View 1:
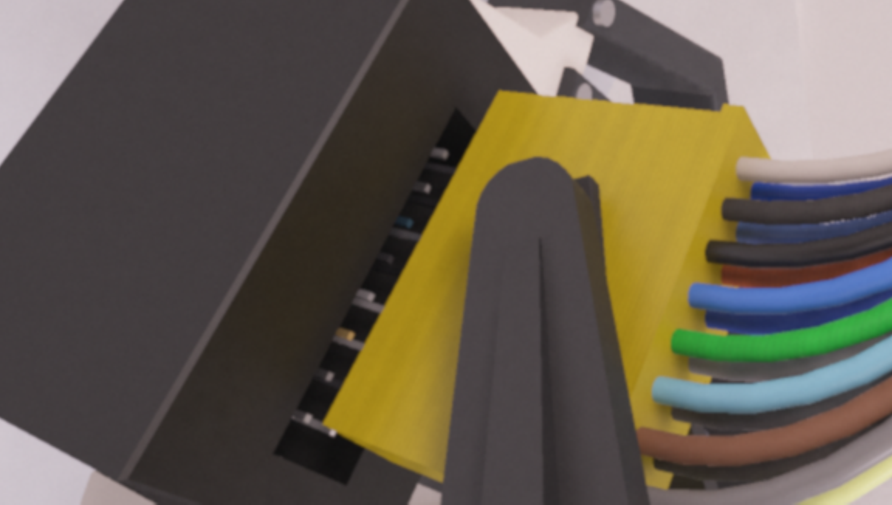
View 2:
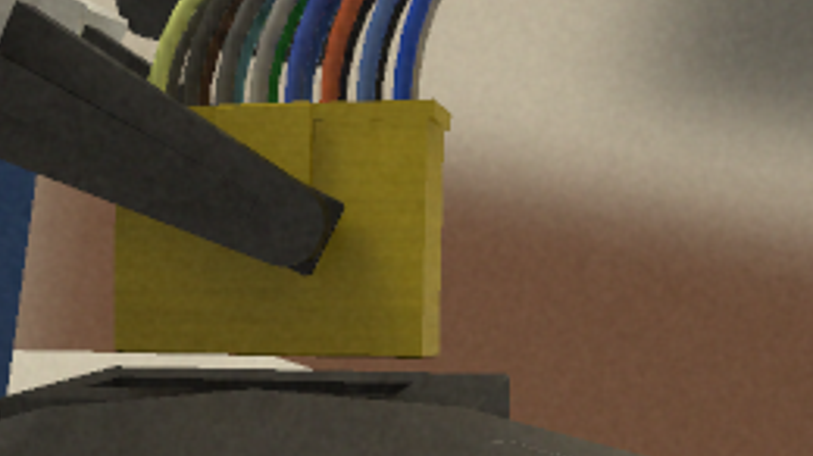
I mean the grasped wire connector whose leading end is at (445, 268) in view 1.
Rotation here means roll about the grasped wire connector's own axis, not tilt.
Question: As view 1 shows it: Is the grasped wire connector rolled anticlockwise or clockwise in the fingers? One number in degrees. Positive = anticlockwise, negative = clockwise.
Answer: -4
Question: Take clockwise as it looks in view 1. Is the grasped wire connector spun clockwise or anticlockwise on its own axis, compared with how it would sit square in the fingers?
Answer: Clockwise
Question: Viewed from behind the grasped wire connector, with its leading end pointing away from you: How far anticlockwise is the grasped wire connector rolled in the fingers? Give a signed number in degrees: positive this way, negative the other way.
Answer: -4
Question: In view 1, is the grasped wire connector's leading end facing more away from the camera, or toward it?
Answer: Away
